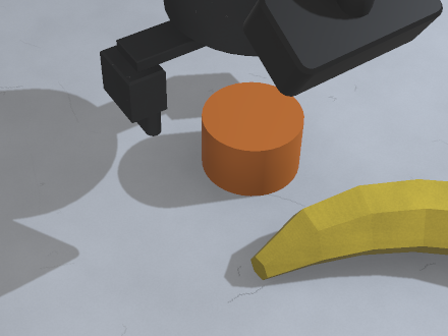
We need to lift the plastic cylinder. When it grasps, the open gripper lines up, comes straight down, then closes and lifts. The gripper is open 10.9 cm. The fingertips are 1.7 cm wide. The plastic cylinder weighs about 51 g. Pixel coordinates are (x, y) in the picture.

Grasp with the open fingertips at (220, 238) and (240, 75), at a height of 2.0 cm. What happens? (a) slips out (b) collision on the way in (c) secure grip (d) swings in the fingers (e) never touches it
c
